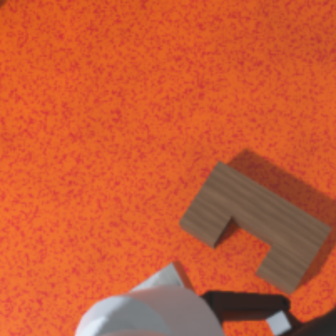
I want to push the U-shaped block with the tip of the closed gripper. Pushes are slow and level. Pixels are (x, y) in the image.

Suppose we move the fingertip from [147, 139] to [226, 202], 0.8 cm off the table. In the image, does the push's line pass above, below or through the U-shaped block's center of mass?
Through it

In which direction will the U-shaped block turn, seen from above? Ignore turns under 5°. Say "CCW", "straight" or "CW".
straight
